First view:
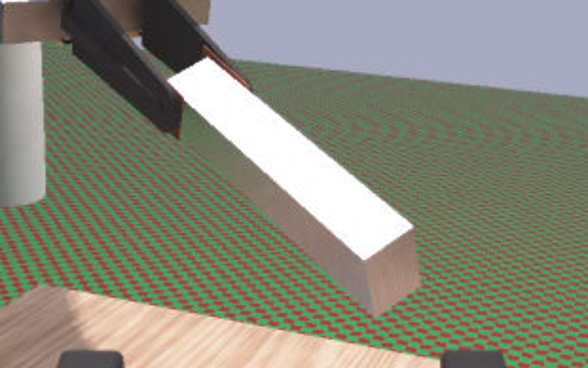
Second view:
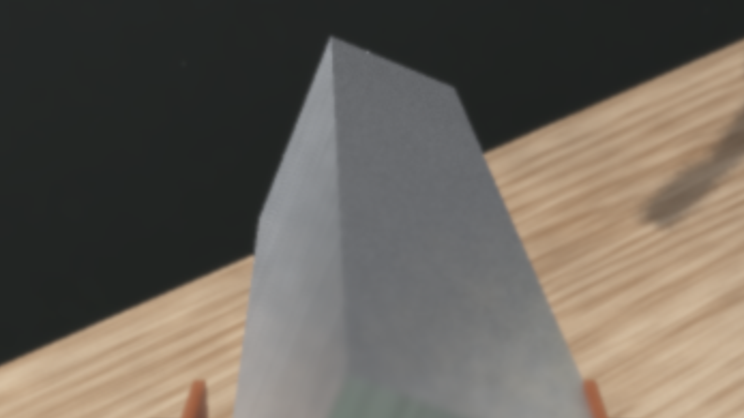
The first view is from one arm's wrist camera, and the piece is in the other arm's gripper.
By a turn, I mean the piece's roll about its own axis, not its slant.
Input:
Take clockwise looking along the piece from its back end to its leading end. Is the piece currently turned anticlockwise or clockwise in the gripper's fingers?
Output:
Clockwise

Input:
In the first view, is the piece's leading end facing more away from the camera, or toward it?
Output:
Toward

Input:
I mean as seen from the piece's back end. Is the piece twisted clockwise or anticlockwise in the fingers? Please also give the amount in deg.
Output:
Clockwise, 22.9°
